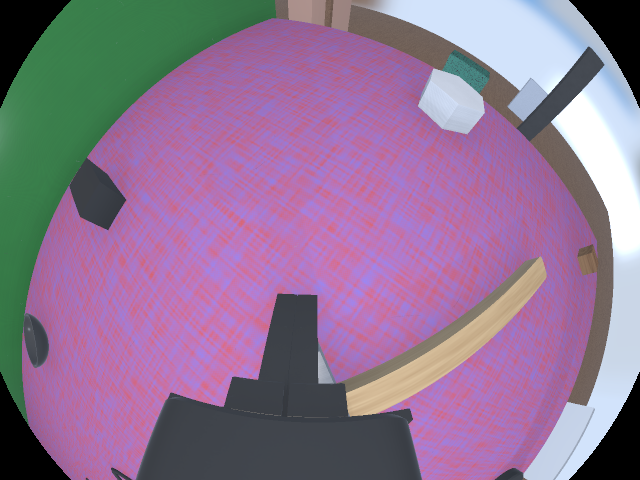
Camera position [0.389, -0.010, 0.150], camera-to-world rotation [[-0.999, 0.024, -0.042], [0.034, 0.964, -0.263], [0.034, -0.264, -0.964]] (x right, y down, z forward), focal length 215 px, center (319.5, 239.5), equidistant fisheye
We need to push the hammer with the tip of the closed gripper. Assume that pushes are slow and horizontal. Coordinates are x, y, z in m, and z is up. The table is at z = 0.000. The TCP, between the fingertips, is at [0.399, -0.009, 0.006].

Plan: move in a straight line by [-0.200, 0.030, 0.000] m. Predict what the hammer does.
It slides, and turns clockwise by about 15° (seen from above).

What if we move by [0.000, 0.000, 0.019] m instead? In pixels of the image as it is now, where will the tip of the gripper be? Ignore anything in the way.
[295, 300]

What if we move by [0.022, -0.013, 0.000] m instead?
[264, 281]
